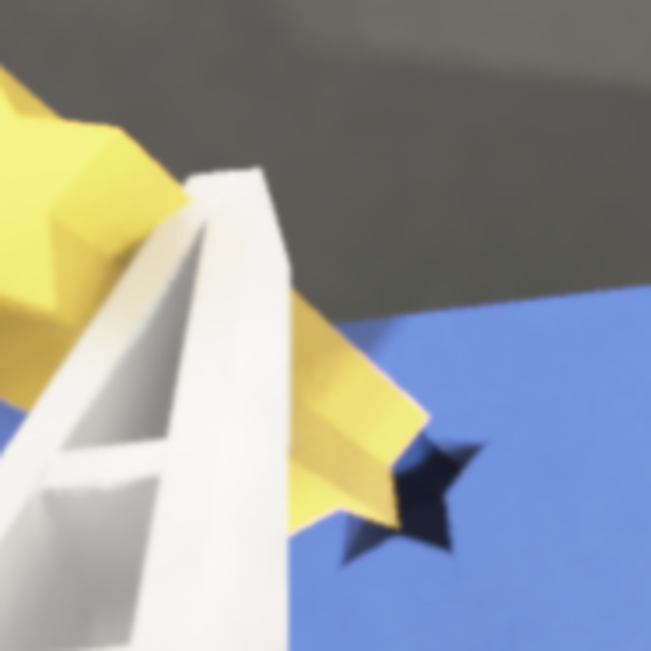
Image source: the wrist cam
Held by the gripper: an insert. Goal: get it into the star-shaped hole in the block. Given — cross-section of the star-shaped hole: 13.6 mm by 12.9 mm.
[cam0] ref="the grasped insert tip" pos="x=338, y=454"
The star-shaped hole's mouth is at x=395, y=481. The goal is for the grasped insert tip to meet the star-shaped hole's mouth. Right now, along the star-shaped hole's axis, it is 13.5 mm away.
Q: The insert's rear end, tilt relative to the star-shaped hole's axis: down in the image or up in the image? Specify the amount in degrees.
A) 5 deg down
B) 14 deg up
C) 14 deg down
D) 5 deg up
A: A

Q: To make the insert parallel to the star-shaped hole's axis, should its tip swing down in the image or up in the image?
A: down

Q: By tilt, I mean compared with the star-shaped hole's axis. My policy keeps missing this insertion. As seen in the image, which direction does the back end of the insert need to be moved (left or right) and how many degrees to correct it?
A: Left, 7 degrees

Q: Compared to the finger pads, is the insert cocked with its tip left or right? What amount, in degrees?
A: left, 7 deg

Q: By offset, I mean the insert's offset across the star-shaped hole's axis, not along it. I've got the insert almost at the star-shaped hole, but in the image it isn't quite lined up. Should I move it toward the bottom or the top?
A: top

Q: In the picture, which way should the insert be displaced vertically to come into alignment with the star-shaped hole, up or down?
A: Up
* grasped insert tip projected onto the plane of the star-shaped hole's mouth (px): x=396, y=494
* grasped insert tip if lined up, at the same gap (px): x=337, y=441
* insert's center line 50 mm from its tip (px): x=142, y=317
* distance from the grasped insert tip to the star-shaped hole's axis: 1.0 mm
